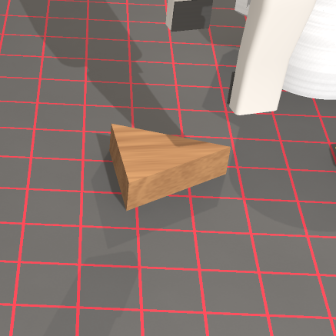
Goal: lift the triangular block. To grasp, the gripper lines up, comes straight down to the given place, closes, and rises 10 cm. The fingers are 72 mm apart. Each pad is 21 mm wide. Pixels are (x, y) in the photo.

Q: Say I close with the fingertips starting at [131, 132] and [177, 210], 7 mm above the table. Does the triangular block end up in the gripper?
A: Yes.
